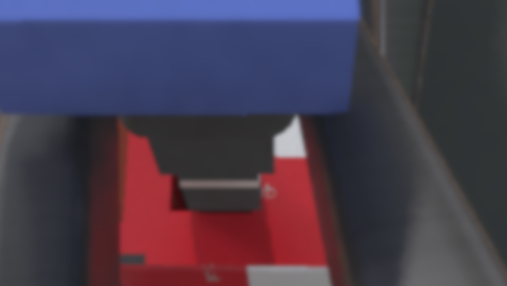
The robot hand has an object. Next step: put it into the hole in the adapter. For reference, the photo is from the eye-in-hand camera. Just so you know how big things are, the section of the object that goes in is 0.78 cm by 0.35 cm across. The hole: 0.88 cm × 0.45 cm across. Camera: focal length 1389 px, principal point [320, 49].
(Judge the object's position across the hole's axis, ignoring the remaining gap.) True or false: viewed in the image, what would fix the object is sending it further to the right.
False
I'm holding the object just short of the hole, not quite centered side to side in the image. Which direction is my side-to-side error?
Rightward.
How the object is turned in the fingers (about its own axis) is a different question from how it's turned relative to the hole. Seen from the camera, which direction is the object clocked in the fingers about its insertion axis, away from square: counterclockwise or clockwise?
clockwise
